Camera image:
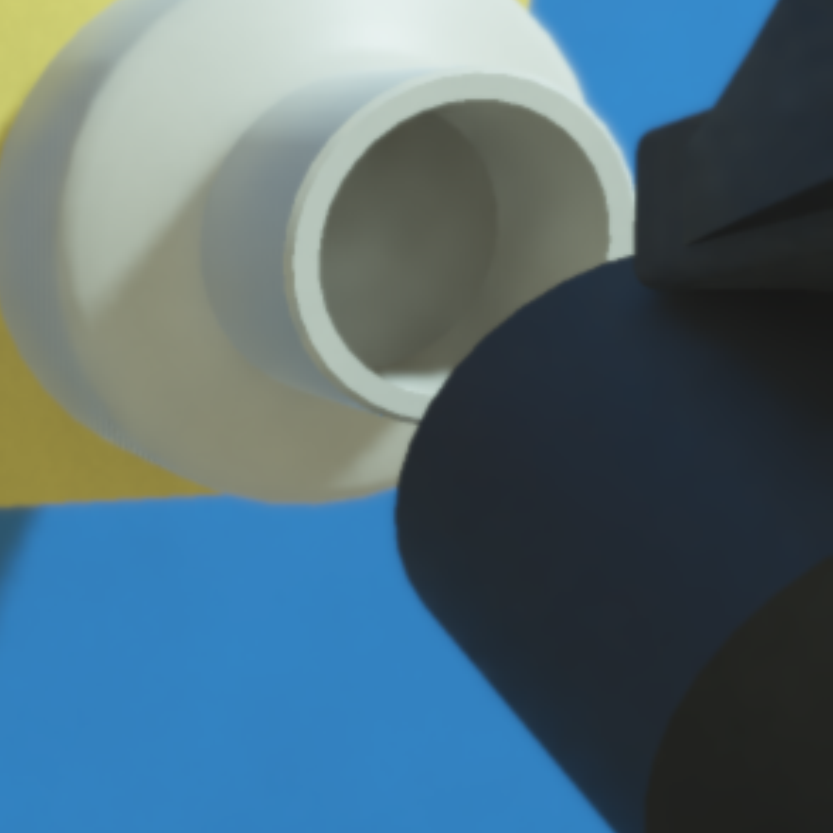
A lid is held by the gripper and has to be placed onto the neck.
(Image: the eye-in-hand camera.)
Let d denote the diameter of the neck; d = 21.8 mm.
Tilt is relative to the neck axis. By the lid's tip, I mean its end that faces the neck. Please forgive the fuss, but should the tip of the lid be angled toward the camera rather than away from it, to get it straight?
No

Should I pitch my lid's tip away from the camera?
Yes.

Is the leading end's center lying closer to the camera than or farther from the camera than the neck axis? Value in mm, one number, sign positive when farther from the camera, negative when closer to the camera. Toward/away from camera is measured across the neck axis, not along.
+7.6

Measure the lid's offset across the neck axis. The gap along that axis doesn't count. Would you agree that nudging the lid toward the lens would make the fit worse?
No

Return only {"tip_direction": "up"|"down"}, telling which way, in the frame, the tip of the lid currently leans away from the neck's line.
{"tip_direction": "up"}

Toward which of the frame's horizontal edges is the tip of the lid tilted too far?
Toward the top edge
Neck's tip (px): [464, 249]
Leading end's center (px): [630, 463]
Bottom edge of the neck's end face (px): [412, 417]
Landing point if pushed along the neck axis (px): [531, 434]
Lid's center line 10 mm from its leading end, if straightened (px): [741, 496]
